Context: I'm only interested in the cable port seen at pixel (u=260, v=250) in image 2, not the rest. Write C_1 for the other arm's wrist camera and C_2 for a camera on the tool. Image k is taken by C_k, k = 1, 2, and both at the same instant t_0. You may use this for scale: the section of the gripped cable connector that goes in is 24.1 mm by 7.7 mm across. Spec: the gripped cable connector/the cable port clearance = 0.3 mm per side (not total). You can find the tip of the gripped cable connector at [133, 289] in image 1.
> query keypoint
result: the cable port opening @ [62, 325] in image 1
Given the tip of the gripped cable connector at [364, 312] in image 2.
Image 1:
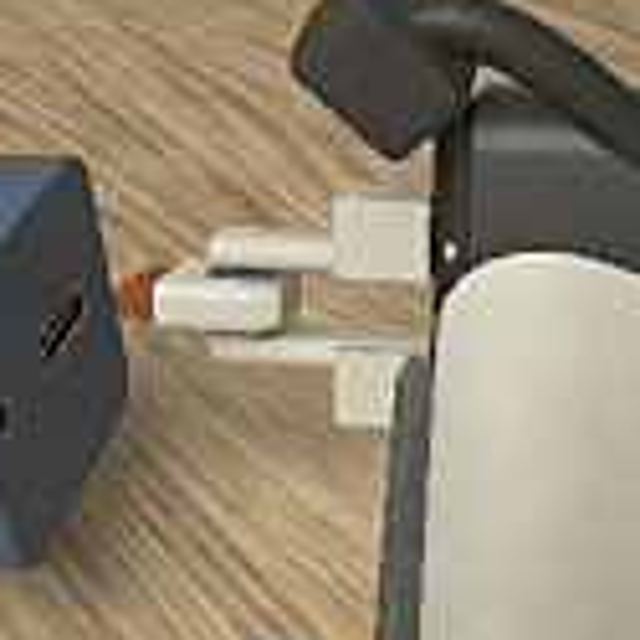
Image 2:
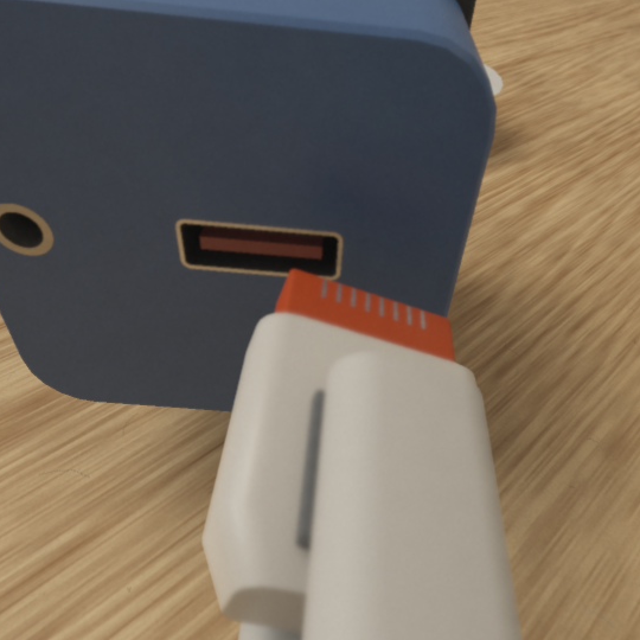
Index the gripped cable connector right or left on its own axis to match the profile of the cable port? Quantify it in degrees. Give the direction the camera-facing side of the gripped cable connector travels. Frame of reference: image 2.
Left, 17°

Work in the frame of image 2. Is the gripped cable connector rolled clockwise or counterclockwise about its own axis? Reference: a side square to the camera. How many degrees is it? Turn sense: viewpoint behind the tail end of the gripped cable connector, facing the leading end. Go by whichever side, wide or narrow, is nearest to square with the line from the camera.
Clockwise, 21°
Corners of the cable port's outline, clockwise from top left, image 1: [77, 284], [83, 312], [46, 368], [39, 339]
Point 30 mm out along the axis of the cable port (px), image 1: [177, 331]
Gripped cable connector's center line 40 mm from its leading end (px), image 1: [288, 298]
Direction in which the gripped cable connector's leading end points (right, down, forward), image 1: [-0.99, -0.05, 0.12]
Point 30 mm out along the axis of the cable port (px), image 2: [220, 399]
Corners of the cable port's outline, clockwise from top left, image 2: [179, 222], [339, 236], [336, 277], [185, 264]
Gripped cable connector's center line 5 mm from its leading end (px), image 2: [363, 337]
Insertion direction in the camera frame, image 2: [0.02, -0.67, 0.74]
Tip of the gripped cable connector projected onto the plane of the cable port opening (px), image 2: [365, 258]
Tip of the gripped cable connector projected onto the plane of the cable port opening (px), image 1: [86, 287]
